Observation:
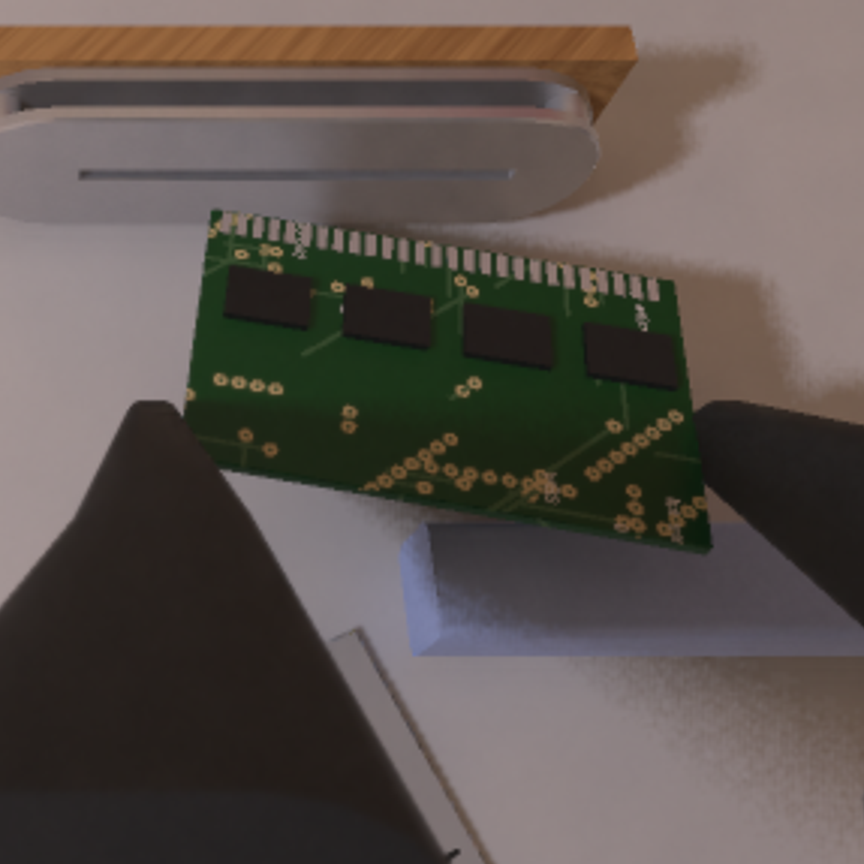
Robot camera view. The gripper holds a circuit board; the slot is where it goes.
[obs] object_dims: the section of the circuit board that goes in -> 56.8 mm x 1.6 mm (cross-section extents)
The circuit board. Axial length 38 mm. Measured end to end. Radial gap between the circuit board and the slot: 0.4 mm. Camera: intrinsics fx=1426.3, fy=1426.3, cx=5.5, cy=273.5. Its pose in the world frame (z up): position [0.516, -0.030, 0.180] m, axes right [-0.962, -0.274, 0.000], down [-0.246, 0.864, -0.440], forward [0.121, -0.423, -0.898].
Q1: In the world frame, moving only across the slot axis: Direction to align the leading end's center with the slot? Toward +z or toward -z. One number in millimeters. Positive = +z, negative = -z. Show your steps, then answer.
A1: Move to the right ≈ -16.4 mm, along [-0.92, -0.26, 0.28]
Move further from the camera ≈ 1.8 mm, along [-0.26, -0.08, -0.96]
z: -16.4 × 0.28 + 1.8 × -0.96 = -6.3 mm
Final answer: -6.3
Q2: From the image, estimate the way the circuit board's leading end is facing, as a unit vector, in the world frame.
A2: [0.08, -0.97, -0.25]
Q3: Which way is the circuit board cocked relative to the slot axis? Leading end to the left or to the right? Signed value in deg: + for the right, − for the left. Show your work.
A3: Leading end at (437, 247)
30 mm back along its center line: (438, 444)
If it were straight, that would be at (472, 478)
The difference has a component of 32.0 px to the left
At about 9.18 px/mm, that's 32.0 / 9.18 = 3.5 mm
Its back end leans asin(3.5 / 30) = 7° that way, so its leading end points to the right
Final answer: 7
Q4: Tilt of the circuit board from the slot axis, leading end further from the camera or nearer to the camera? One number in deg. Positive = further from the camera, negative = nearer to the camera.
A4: 17
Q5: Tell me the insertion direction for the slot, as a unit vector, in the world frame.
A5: [0.27, -0.96, 0.00]
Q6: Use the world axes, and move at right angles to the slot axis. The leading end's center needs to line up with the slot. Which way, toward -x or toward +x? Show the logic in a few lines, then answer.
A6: Move to the right ≈ -16.4 mm, along [-0.92, -0.26, 0.28]
Move further from the camera ≈ 1.8 mm, along [-0.26, -0.08, -0.96]
x: -16.4 × -0.92 + 1.8 × -0.26 = 14.6 mm
Final answer: +x
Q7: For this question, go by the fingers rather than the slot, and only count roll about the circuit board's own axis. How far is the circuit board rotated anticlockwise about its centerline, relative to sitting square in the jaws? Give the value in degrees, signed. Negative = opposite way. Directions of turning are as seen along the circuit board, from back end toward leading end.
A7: -1
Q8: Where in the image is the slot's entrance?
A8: (296, 175)
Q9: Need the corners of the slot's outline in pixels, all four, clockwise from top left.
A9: (81, 171), (515, 171), (509, 180), (80, 180)
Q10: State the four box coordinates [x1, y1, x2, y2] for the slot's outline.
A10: [80, 171, 515, 180]
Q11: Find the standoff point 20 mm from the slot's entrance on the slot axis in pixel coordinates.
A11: (310, 312)
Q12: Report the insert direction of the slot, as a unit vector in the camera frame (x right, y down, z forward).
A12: [0.00, -0.90, 0.44]
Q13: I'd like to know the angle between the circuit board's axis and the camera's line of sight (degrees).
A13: 47 deg
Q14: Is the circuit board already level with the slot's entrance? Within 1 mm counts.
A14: no
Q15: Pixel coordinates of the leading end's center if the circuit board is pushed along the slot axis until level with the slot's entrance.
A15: (423, 151)
